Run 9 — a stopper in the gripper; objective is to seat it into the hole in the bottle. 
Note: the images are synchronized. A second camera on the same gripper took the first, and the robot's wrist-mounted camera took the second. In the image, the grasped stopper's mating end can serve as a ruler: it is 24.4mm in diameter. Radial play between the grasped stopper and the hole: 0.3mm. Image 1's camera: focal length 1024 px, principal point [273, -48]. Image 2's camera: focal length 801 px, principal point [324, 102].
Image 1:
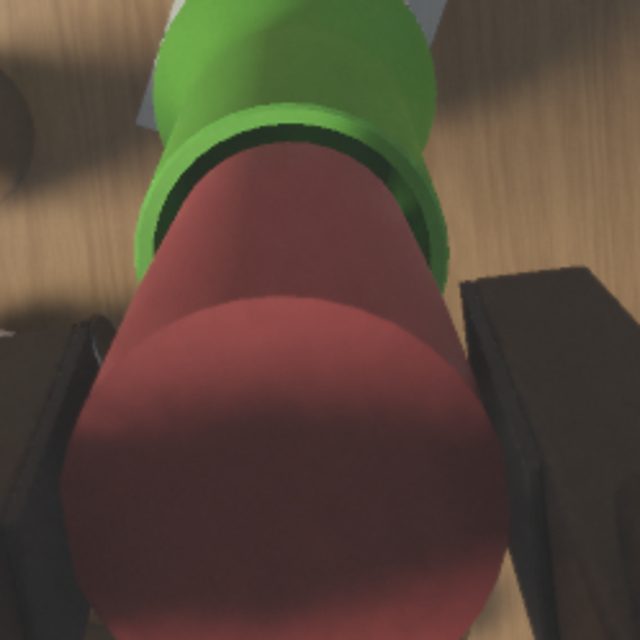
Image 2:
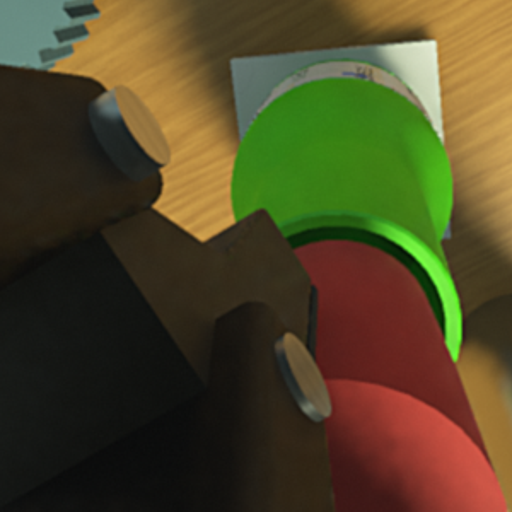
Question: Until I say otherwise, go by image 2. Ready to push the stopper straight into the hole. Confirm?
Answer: Yes. It's lined up and straight, so guide it straight in.
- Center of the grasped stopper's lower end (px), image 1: [291, 259]
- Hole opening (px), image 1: [291, 258]
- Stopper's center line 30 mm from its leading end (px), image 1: [285, 470]
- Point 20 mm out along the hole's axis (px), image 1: [289, 378]
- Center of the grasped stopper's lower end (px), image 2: [337, 330]
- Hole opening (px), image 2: [337, 329]
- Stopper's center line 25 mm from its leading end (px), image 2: [334, 468]
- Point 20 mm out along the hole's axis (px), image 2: [334, 431]
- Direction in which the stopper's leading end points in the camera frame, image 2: [0.03, -0.18, 0.98]
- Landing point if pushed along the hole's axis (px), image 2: [337, 330]
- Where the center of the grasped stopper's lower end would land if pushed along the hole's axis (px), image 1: [291, 258]
